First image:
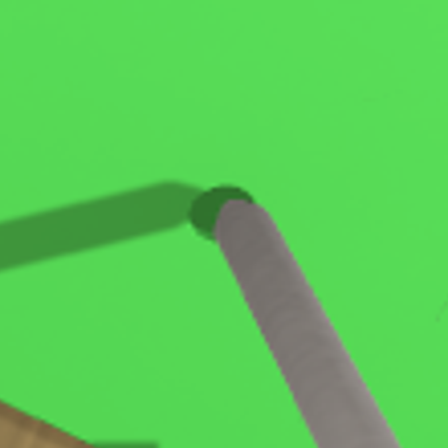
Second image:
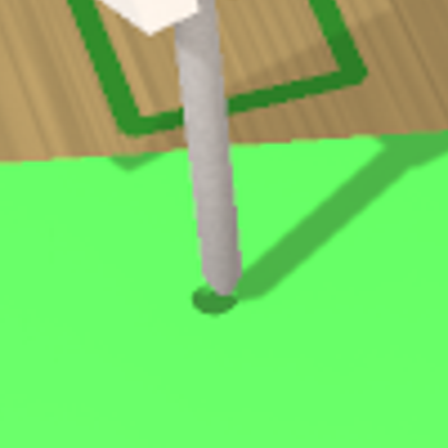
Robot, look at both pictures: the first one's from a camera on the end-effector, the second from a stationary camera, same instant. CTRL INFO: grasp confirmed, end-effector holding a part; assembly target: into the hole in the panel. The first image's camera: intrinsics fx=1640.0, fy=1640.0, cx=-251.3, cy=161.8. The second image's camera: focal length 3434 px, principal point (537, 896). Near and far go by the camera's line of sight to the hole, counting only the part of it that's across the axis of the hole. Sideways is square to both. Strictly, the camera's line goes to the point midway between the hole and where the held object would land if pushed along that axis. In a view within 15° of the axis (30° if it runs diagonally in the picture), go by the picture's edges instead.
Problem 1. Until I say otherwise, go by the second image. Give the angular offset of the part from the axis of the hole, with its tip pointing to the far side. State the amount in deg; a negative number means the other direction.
0
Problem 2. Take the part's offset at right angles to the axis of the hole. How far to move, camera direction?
2 mm away from the camera.
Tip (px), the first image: (234, 210)
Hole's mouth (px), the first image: (222, 215)
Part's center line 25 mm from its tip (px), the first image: (336, 405)
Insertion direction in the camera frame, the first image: [0.00, -0.47, 0.88]
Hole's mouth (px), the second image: (215, 297)
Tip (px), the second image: (224, 288)
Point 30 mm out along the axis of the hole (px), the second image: (191, 92)
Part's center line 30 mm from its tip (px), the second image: (201, 80)
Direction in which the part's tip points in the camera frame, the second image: [0.00, 0.57, 0.82]
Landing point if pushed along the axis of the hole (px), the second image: (226, 307)
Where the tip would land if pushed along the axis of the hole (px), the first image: (224, 191)
